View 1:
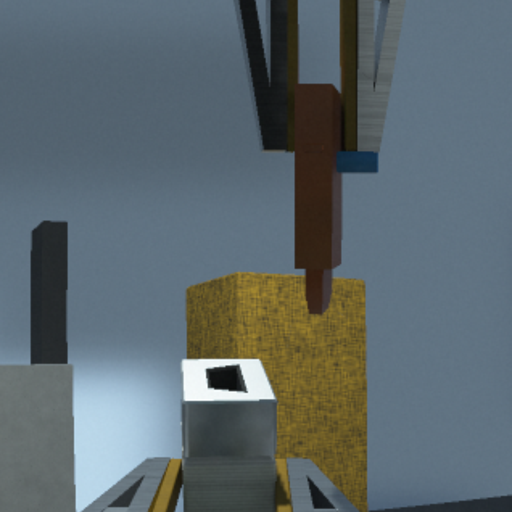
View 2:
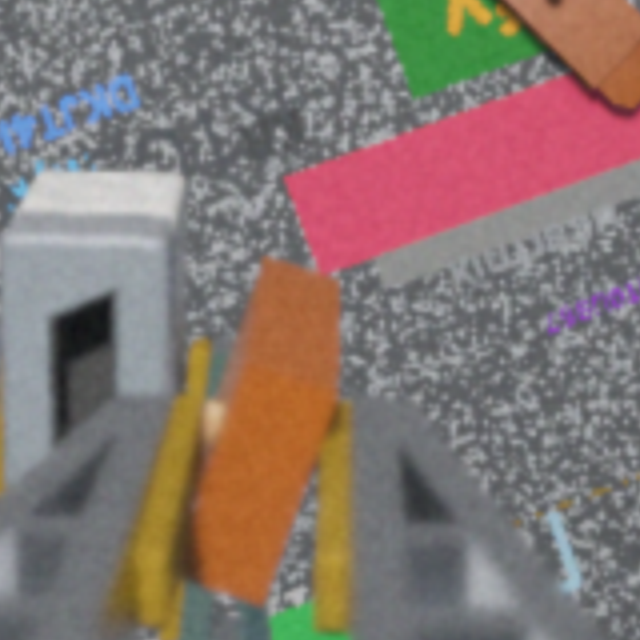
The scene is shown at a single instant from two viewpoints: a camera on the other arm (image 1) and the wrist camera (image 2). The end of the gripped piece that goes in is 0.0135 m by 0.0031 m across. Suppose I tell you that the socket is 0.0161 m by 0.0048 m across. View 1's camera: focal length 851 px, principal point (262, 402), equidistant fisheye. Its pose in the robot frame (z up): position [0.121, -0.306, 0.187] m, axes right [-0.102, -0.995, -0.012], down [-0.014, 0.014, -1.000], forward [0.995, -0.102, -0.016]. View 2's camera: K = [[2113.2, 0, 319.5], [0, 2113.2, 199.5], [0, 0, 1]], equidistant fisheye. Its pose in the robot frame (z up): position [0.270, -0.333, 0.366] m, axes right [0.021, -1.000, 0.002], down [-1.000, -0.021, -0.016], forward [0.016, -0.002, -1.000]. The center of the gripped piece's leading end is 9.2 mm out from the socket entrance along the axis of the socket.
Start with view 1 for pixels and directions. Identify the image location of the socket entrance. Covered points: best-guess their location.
(224, 377)
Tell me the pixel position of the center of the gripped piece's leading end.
(318, 311)
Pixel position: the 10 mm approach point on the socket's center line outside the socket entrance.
(225, 316)
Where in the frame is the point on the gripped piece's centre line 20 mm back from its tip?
(319, 192)
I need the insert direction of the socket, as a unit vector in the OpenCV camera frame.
[-0.01, 0.96, 0.29]
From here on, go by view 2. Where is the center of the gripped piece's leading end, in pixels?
(275, 332)
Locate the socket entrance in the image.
(83, 386)
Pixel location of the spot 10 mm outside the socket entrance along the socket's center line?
(69, 429)
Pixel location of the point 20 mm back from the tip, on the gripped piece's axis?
(265, 405)
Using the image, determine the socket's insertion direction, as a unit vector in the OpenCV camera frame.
[0.01, -0.26, 0.97]
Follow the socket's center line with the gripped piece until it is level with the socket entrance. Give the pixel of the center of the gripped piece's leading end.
(278, 297)
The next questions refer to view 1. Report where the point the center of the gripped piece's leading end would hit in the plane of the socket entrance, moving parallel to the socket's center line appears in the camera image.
(317, 363)
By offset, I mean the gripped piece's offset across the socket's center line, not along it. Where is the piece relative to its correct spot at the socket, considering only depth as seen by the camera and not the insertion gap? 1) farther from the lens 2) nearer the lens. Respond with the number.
1
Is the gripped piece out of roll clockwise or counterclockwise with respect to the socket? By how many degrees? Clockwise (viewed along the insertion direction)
17 deg clockwise
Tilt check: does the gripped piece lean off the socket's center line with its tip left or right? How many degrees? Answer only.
1 deg right
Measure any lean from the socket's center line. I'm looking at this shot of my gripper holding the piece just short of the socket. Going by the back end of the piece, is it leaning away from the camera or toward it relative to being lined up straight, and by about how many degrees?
Away from the camera, 4°
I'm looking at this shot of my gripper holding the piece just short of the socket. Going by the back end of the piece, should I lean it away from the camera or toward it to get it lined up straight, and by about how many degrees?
Toward the camera, 4°
